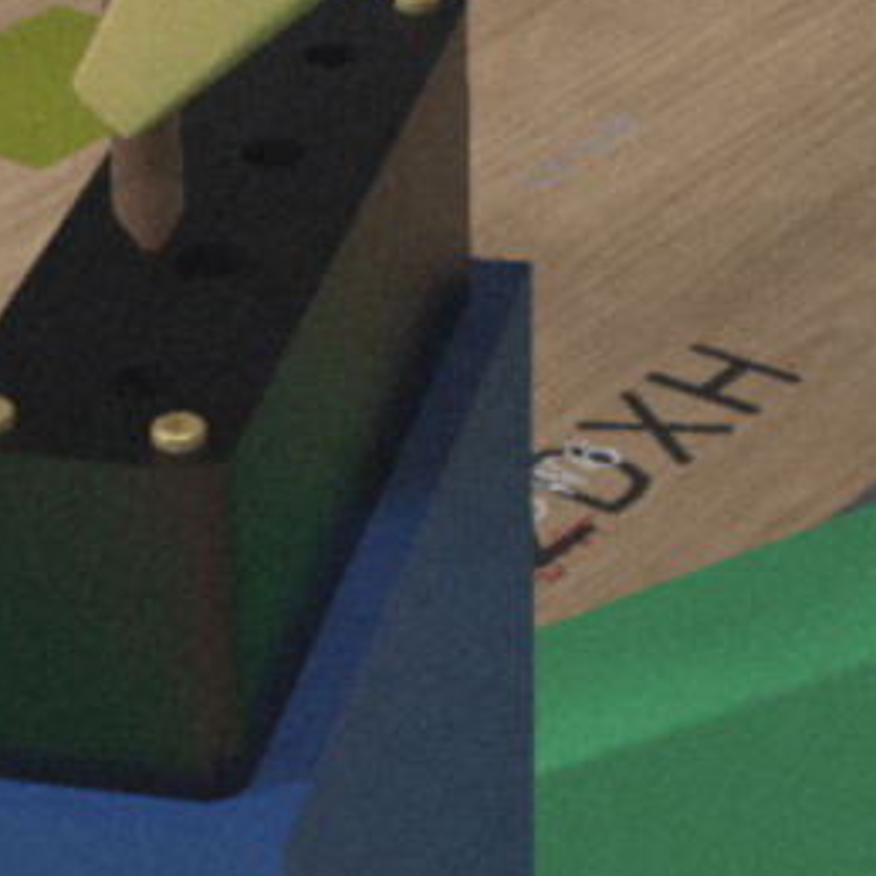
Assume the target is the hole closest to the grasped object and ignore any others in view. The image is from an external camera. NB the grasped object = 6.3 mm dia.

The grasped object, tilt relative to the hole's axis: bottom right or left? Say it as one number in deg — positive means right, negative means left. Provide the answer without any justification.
0
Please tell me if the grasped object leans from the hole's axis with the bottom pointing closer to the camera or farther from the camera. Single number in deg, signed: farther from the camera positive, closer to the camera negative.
1
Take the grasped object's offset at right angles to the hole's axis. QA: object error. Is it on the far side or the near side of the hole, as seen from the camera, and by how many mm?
Far side, 3.5 mm
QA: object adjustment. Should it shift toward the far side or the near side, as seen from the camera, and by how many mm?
Near side, 3.5 mm
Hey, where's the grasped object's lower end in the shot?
(150, 245)
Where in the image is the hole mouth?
(141, 381)
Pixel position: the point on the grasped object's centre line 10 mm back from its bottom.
(145, 147)
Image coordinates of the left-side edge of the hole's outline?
(106, 383)
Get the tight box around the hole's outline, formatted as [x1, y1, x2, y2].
[106, 364, 176, 398]
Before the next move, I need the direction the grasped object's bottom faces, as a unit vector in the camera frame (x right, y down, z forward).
[0.05, 0.81, 0.59]
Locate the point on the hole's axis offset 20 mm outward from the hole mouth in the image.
(128, 186)
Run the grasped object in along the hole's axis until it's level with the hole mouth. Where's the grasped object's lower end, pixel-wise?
(158, 362)
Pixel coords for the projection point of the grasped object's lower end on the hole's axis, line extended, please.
(133, 264)
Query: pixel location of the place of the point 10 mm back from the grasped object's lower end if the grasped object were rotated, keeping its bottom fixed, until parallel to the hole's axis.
(144, 146)
